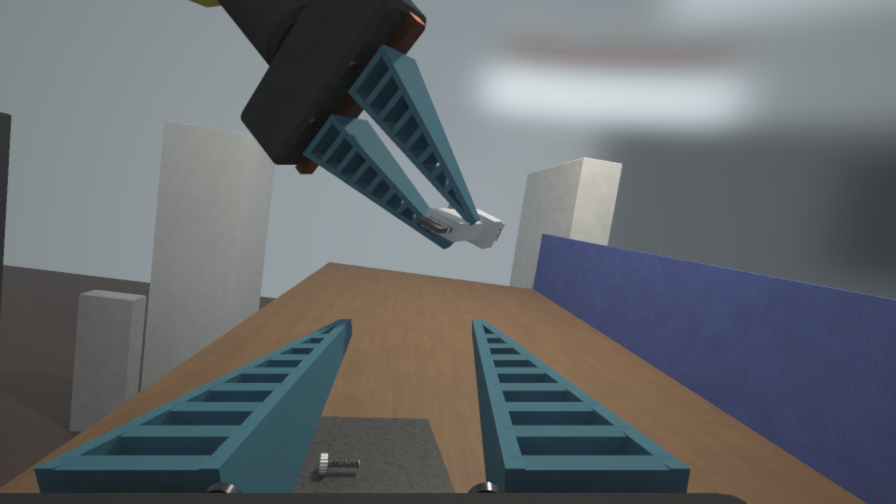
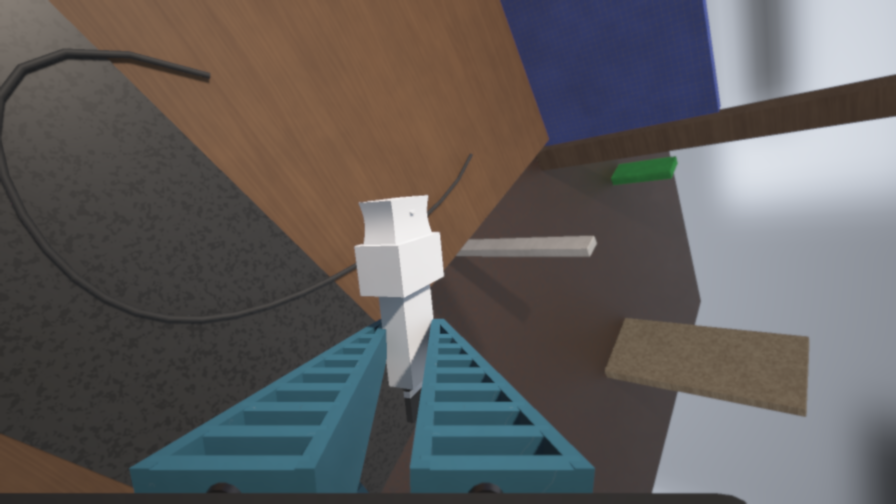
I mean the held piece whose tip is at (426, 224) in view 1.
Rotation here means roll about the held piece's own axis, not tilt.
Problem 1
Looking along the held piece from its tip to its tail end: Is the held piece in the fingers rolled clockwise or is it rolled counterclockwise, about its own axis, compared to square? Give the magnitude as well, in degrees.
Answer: counterclockwise, 25.0°

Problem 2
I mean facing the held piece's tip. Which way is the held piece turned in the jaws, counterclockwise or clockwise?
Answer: counterclockwise
